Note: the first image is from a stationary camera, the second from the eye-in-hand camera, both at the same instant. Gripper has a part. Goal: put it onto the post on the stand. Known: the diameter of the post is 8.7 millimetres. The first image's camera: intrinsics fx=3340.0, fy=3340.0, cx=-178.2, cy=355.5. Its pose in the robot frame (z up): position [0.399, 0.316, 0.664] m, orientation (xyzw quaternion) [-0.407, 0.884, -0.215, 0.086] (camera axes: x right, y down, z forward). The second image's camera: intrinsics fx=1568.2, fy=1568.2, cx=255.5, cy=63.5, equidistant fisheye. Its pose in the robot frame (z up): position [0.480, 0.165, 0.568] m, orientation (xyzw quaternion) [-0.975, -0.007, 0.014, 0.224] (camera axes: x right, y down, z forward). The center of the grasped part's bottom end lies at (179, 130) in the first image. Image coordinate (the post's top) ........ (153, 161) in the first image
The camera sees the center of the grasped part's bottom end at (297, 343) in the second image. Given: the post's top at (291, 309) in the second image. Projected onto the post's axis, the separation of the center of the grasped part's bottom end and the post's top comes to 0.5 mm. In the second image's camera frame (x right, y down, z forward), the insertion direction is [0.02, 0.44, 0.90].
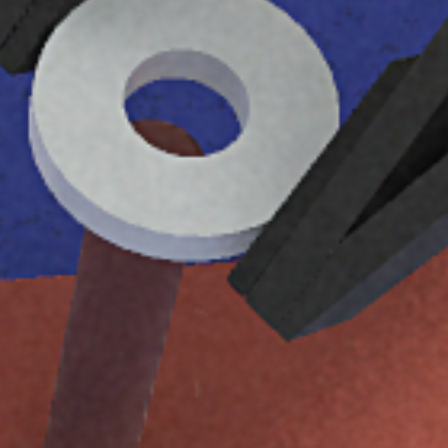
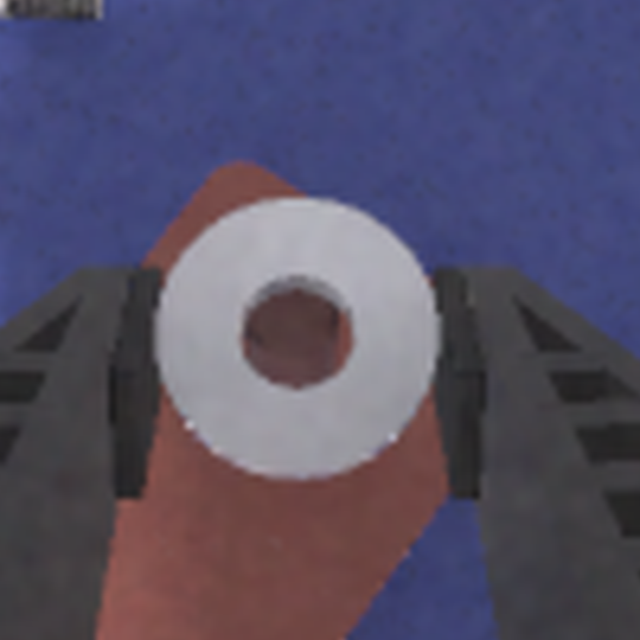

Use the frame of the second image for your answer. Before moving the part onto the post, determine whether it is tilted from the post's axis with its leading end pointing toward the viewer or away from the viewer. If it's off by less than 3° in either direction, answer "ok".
ok

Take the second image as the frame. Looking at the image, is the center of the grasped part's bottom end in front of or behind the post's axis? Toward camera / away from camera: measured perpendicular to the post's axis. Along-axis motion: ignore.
In front
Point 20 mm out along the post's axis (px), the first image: (183, 26)
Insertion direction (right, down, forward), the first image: [-0.02, 0.45, 0.89]
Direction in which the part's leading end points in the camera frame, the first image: [-0.05, 0.47, 0.88]
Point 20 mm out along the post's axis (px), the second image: (290, 234)
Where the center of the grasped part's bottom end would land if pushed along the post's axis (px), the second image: (297, 345)
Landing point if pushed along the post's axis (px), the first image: (178, 134)

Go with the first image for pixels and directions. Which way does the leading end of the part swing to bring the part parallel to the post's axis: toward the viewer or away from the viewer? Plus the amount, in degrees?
1° away

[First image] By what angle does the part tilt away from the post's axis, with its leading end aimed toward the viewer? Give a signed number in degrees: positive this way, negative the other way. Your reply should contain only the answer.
1

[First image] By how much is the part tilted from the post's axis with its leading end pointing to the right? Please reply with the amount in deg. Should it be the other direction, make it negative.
-1
